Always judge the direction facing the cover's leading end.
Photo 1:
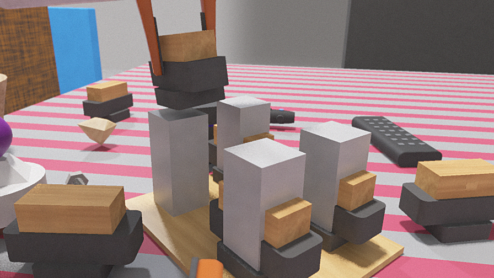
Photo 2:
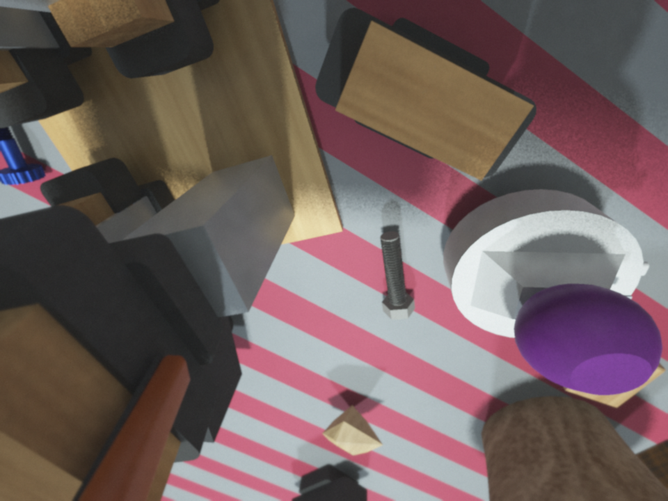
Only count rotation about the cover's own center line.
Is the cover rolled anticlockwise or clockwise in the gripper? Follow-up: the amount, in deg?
Clockwise, 16 degrees
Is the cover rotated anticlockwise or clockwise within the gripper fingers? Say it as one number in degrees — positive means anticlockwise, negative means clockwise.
-16
